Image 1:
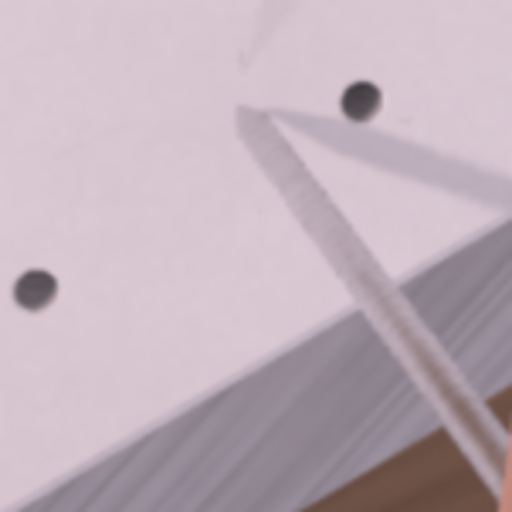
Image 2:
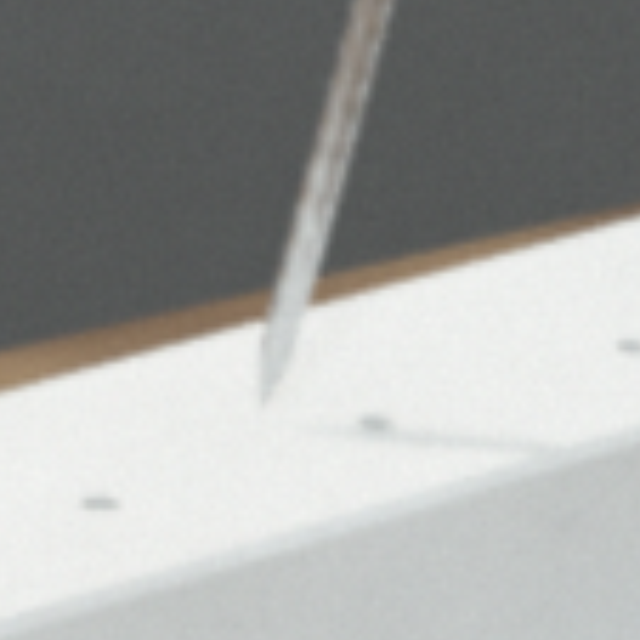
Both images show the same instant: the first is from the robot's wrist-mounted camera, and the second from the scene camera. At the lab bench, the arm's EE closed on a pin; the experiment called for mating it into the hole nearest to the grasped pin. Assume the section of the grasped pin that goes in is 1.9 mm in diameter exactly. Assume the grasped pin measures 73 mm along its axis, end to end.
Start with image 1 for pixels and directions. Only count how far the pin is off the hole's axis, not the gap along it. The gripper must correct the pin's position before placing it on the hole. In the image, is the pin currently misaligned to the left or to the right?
To the left

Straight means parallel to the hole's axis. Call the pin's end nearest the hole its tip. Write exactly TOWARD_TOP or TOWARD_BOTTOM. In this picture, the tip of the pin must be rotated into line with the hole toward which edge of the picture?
TOWARD_BOTTOM

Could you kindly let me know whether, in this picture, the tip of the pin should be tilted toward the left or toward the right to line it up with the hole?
The tip should be tilted toward the right.

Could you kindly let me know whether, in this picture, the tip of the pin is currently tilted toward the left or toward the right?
The tip is tilted toward the left.
